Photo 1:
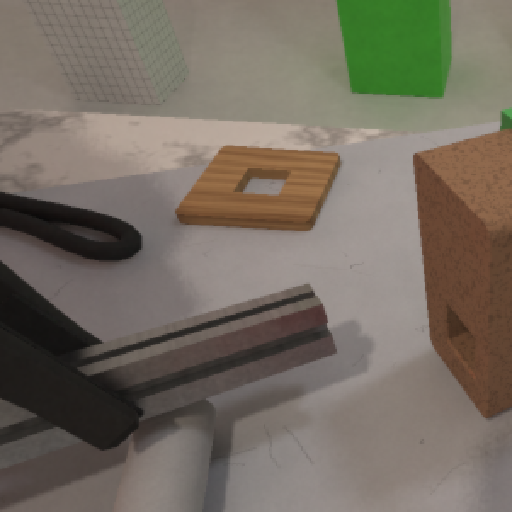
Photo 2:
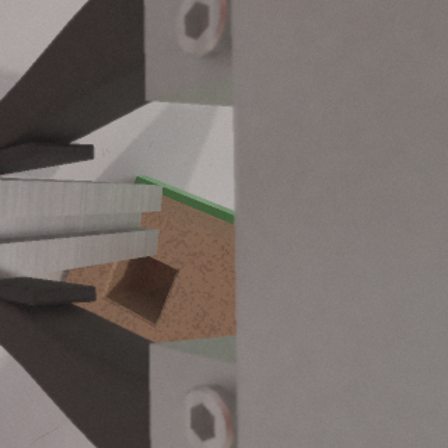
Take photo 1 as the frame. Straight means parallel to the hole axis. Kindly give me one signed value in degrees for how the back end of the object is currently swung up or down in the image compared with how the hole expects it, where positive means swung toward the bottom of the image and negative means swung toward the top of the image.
-3°
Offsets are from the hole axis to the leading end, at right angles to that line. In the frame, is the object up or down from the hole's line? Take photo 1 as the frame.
It's up from the line in the frame.
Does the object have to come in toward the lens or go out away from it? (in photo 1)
in
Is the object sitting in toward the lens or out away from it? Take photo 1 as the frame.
out
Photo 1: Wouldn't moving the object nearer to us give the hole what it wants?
Yes
